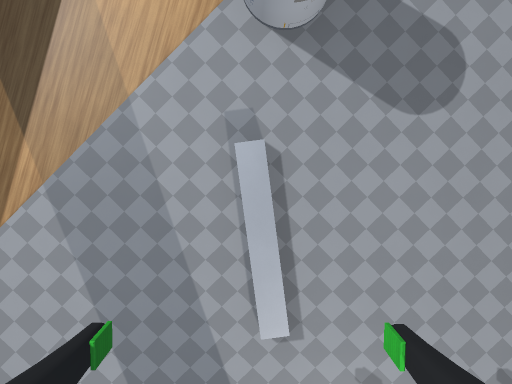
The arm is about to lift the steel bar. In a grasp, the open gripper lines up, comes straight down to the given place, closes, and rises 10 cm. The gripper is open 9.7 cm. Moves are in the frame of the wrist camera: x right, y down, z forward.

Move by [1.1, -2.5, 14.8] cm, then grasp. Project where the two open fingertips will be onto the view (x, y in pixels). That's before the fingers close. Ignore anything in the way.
[201, 227] and [333, 228]

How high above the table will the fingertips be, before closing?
2.1 cm

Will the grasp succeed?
No.

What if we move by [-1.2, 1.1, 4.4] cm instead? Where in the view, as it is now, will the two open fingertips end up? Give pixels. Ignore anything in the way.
[121, 322] and [328, 323]

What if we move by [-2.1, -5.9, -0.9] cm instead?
[38, 166] and [329, 169]

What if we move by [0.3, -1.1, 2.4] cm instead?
[141, 287] and [373, 288]

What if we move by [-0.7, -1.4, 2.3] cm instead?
[116, 279] and [349, 281]
